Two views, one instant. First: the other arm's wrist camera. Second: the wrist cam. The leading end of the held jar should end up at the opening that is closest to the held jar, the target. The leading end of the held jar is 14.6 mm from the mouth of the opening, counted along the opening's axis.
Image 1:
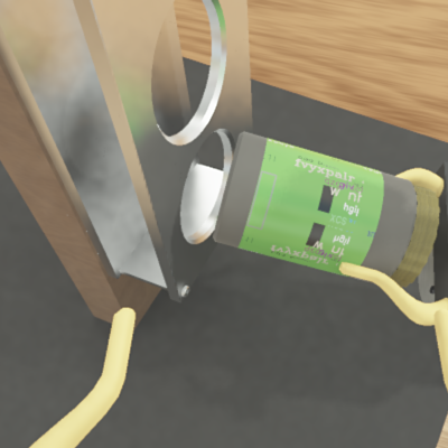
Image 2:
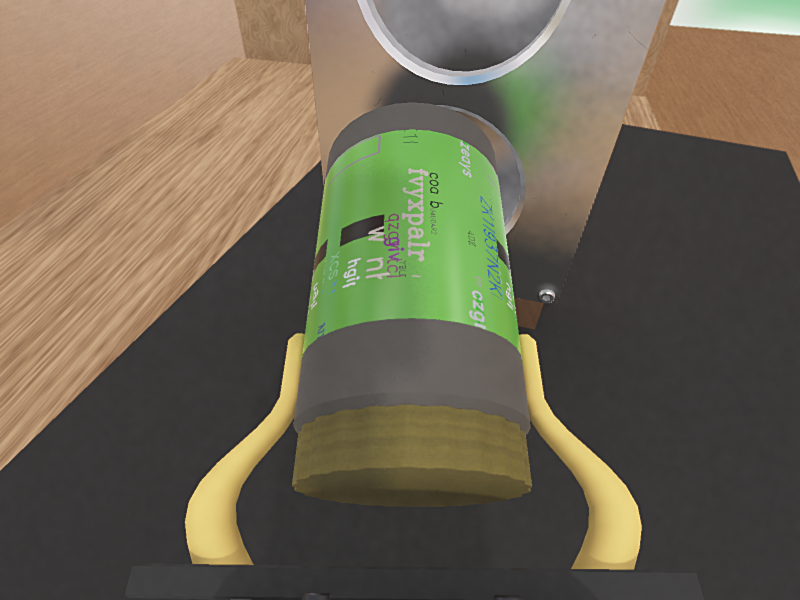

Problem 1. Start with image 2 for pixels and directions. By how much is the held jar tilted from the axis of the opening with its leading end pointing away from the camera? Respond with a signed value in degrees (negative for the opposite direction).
-10

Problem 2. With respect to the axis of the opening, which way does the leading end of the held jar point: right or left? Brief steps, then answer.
Leading end at (411, 170)
50 mm back along its center line: (411, 291)
If it were straight, that would be at (366, 257)
The difference has a component of 55.0 px right
At about 3.46 px/mm, that's 55.0 / 3.46 = 15.9 mm
Its back end leans asin(15.9 / 50) = 19° that way, so its leading end points left
Answer: left

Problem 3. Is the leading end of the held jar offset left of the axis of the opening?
yes

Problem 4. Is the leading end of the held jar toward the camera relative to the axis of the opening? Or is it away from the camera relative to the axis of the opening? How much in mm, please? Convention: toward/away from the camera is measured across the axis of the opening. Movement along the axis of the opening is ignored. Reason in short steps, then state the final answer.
Image 2: leading end at (411, 170), opening at (439, 189)
Image 1: leading end at (225, 186), opening at (210, 188)
Let g be the gap along the axis, d the offset away from image 2's camera, and s the offset to the right in image 2
s ≈ -12.2 mm
In image 2 it looks -2.2 mm out along the axis: 0.54 g + 0.84 d + 0.05 s = -2.2
In image 1 it looks 7.1 mm out along the axis: 0.92 g + 0.2 d + 0.33 s = 7.1
Solving: g = 14.5 mm, d = -11.2 mm
Answer: toward, 11.2 mm

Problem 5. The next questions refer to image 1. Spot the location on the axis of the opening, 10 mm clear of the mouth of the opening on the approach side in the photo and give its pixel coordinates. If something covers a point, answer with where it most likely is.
(226, 193)

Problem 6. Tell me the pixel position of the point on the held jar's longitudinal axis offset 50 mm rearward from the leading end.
(316, 211)

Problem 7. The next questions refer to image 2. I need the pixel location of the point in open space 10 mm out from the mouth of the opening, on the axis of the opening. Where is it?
(433, 202)

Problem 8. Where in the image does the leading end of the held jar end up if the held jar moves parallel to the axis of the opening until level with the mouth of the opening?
(421, 151)

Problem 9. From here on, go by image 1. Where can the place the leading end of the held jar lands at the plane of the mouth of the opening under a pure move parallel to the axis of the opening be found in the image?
(200, 178)
